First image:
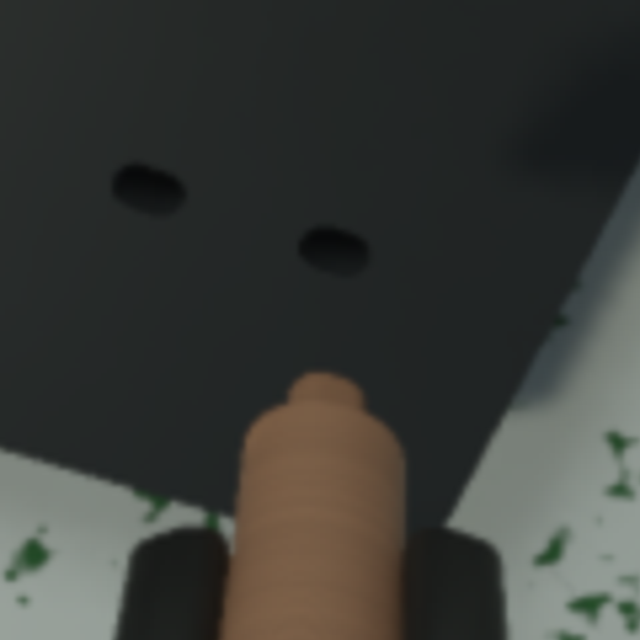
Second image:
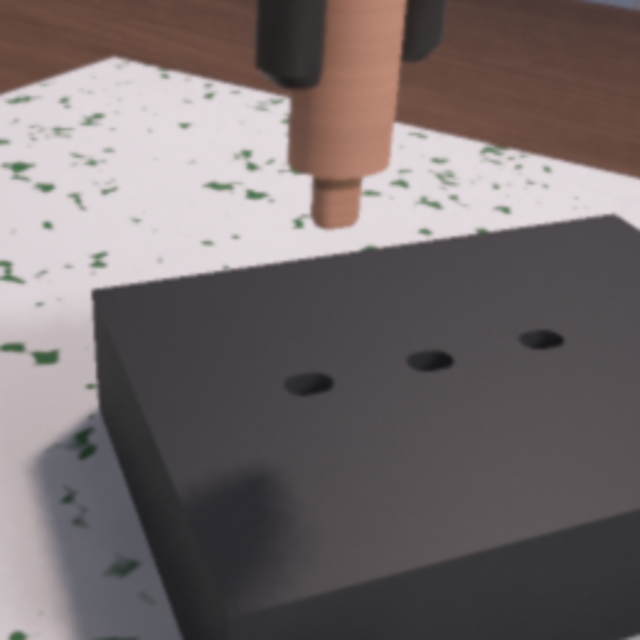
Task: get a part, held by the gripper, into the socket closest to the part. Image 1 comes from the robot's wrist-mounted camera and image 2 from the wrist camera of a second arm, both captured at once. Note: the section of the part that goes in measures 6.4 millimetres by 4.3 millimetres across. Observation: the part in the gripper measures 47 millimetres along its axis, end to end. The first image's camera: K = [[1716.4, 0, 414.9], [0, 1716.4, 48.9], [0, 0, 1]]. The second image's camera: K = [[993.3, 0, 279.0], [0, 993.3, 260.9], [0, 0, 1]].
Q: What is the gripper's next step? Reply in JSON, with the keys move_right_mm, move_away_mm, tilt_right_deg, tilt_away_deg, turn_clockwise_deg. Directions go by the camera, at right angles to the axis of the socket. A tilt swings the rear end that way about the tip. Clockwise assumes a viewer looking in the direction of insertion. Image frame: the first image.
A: {"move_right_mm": -0.1, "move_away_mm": 3.2, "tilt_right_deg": 0, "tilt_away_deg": 0, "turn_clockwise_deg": 0}
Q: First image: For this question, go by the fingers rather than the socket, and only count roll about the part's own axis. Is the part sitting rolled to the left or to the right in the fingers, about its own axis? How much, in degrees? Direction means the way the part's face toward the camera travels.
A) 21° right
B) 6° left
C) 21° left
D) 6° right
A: A
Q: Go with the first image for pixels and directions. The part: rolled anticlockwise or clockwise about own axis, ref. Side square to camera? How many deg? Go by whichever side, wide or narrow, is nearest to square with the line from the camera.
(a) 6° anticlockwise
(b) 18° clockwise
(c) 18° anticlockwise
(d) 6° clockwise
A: b
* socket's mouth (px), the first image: (335, 251)
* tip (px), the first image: (328, 392)
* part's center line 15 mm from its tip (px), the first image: (321, 515)
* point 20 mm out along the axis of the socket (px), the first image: (328, 376)
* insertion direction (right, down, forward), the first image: [-0.01, -0.45, 0.89]
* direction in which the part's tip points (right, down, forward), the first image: [-0.01, -0.44, 0.90]
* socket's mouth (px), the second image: (308, 383)
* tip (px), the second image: (334, 222)
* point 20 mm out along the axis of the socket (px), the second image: (316, 258)
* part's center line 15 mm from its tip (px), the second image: (342, 109)
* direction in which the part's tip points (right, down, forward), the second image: [-0.04, 0.89, 0.46]
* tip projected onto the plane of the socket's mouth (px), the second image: (323, 395)
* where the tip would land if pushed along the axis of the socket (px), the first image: (338, 224)
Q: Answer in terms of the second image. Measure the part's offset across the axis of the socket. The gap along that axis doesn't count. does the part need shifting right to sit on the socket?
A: no
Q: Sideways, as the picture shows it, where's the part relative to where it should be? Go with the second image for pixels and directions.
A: Too far right
